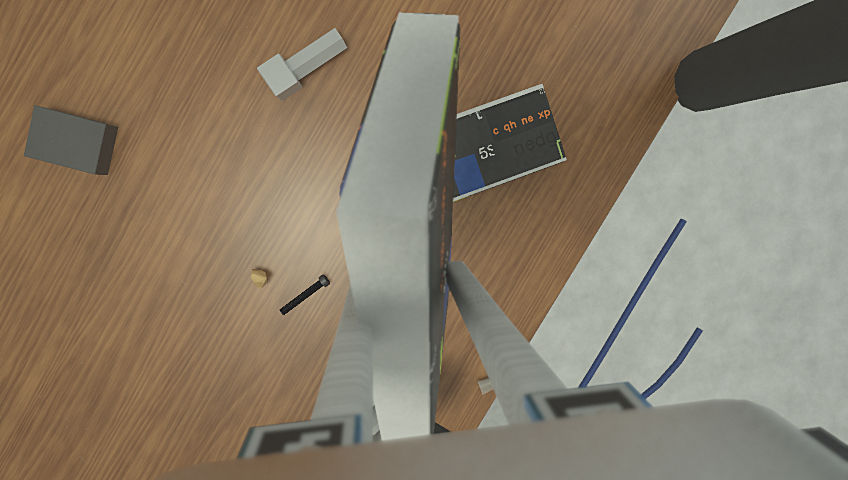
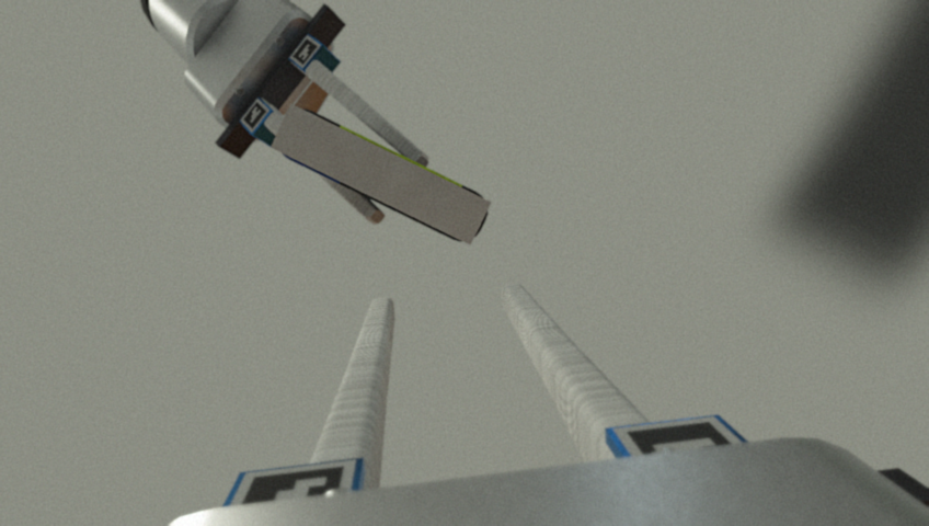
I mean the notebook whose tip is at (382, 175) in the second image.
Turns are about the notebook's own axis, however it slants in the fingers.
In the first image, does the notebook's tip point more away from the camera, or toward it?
Away

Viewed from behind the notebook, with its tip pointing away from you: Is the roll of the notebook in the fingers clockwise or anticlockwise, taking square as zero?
Clockwise
